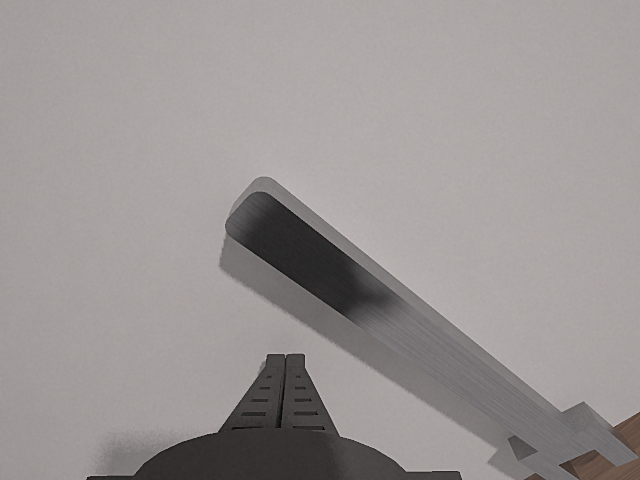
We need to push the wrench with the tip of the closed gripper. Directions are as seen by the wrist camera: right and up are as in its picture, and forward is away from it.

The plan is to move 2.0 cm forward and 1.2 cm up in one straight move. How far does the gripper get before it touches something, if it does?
About 0.6 cm

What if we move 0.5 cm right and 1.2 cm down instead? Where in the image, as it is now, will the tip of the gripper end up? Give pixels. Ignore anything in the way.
(299, 390)

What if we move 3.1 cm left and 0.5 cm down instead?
(207, 374)
